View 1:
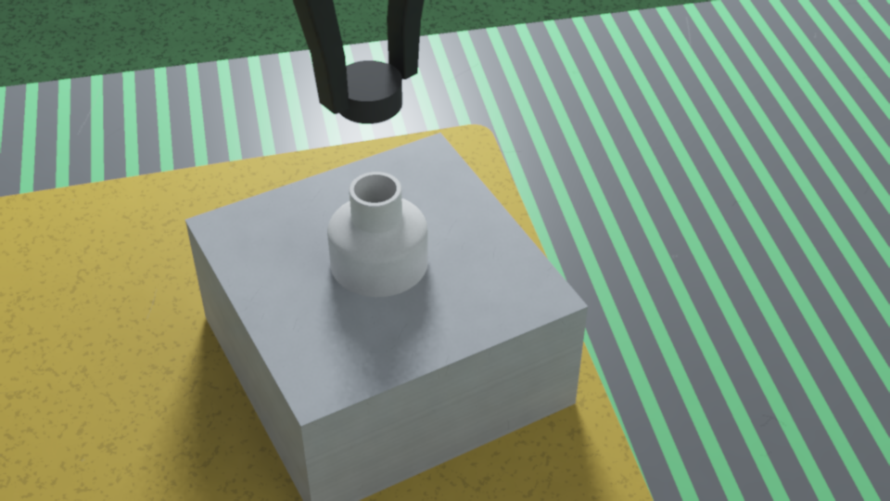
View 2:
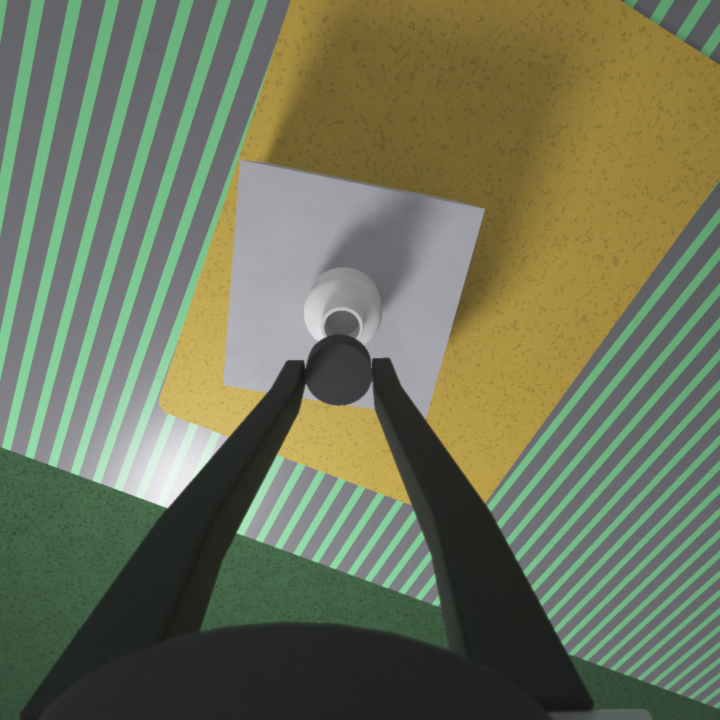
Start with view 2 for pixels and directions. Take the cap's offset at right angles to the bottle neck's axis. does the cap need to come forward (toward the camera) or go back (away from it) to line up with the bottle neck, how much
forward, 1 mm
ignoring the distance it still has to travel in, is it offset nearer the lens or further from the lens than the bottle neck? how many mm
further from the lens, 1 mm
